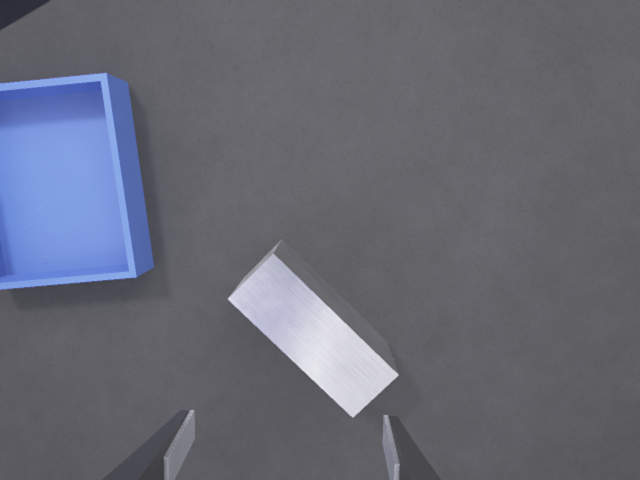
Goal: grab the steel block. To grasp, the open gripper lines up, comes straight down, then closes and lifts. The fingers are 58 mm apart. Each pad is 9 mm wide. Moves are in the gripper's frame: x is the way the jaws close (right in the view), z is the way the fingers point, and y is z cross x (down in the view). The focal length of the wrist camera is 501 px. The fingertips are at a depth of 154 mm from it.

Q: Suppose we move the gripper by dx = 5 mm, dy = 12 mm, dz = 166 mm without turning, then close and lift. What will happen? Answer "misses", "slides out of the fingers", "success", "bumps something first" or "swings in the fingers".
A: bumps something first
